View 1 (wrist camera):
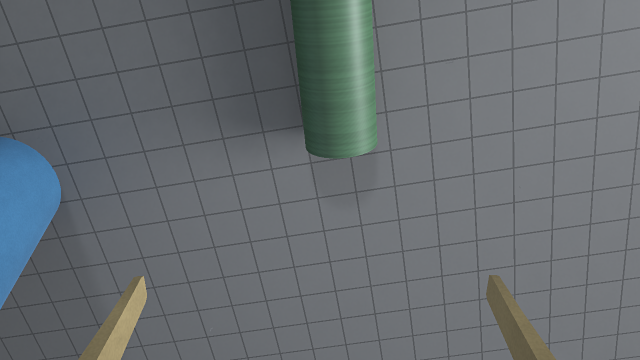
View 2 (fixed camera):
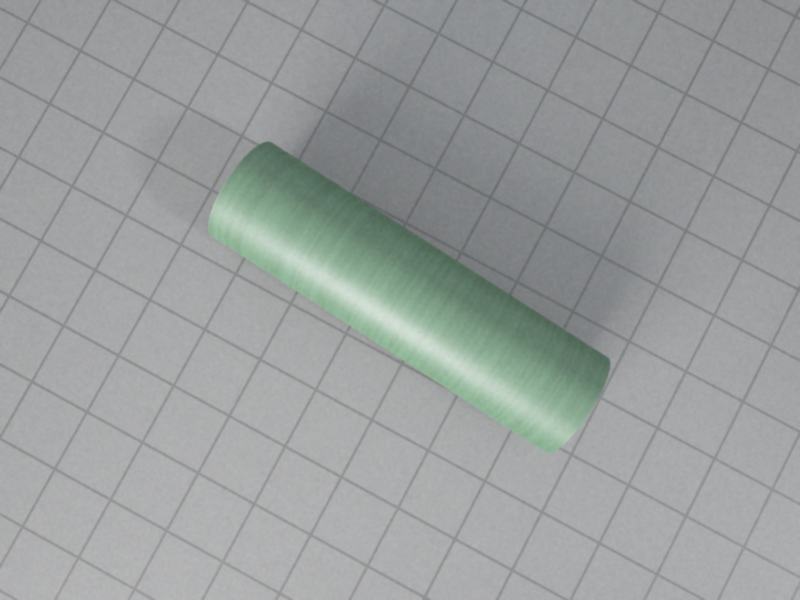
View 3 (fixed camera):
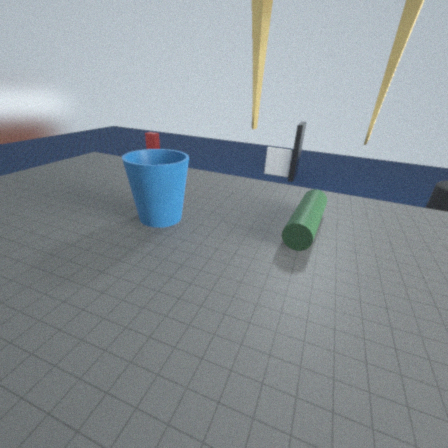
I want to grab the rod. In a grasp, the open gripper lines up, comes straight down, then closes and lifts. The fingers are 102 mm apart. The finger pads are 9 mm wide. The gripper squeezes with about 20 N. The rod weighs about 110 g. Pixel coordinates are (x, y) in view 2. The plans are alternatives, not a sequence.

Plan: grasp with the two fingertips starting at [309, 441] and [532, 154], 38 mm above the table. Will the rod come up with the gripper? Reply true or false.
false

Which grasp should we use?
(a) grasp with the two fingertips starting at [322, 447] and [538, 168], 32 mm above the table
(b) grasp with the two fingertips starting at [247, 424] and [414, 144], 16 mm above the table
(b)

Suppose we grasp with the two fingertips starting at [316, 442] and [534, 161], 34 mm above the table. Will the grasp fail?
Yes

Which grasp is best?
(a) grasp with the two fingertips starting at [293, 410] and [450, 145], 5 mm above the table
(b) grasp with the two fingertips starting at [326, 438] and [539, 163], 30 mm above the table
(a)

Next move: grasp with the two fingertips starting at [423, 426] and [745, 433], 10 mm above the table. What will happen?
A finger catches its edge, and pushes it aside.

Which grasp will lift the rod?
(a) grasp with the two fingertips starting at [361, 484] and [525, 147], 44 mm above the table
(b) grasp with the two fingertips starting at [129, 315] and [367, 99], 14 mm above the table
(b)
